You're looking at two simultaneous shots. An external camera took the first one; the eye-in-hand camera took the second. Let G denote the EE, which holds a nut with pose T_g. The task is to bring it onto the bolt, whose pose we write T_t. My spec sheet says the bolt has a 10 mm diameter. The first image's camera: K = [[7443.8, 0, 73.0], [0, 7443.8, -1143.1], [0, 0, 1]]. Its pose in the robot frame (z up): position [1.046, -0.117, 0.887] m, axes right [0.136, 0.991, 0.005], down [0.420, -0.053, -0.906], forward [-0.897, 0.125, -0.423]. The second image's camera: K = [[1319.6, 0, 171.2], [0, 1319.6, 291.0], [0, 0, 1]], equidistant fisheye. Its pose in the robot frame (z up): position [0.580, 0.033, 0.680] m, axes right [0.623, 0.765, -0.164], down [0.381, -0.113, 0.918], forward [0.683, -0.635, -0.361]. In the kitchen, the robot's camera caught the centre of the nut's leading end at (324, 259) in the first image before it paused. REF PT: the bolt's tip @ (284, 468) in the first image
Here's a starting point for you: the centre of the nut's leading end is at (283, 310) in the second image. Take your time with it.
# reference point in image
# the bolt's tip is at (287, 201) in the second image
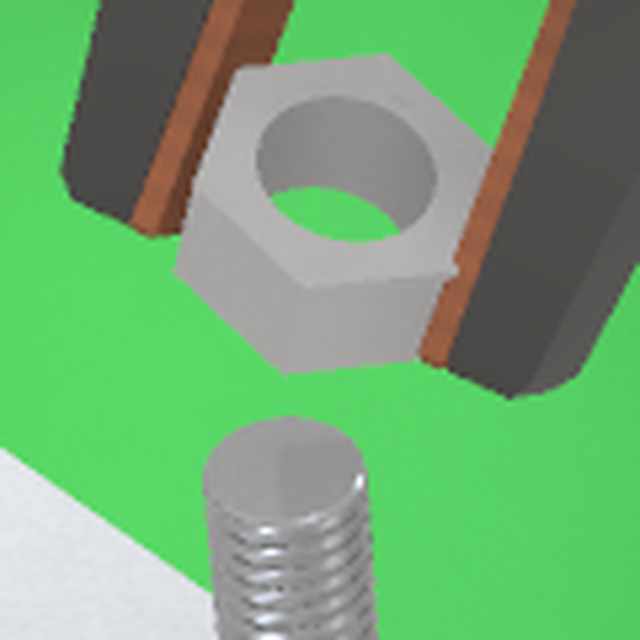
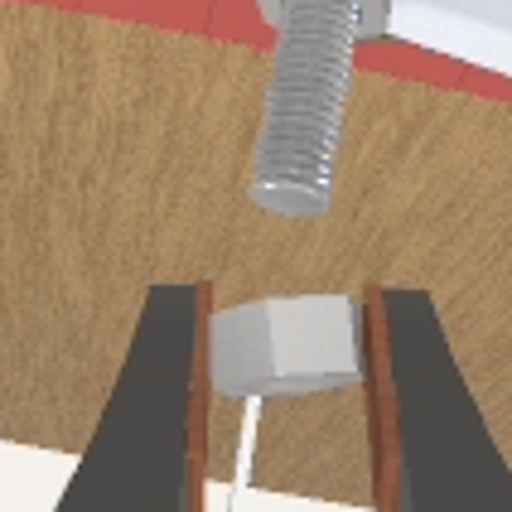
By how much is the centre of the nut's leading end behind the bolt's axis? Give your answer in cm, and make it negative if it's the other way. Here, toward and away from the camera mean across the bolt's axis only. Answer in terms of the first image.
0.18

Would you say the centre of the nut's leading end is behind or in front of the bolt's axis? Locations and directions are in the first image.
behind

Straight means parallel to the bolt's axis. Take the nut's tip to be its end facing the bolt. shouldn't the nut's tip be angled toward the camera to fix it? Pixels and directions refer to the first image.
yes

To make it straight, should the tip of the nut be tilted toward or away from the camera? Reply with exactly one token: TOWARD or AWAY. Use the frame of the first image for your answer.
TOWARD

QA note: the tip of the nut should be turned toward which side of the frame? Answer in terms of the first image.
Right

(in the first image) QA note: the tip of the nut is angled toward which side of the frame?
Left
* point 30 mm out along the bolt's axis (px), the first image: (252, 68)
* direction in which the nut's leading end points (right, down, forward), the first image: [-0.13, 0.74, 0.66]
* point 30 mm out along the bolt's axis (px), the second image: (241, 449)
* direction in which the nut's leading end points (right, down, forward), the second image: [-0.09, -0.98, 0.20]
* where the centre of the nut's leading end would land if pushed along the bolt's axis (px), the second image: (304, 194)
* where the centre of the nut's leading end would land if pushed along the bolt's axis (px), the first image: (337, 443)
